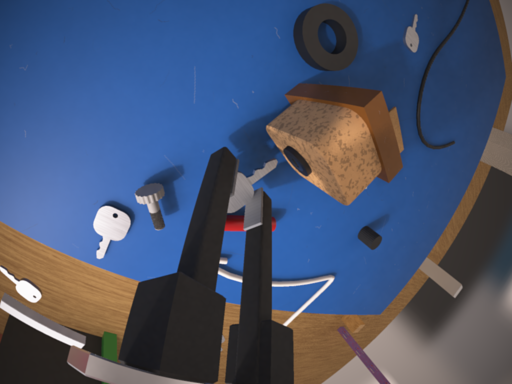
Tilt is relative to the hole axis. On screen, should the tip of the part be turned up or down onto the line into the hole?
up

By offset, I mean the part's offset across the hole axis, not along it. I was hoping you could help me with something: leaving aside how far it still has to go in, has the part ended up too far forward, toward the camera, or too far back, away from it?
back

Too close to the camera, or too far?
Too far.

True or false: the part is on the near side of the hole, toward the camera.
False

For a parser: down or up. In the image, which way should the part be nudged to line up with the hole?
down

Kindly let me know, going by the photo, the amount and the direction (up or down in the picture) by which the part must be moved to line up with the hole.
Down, 9 mm
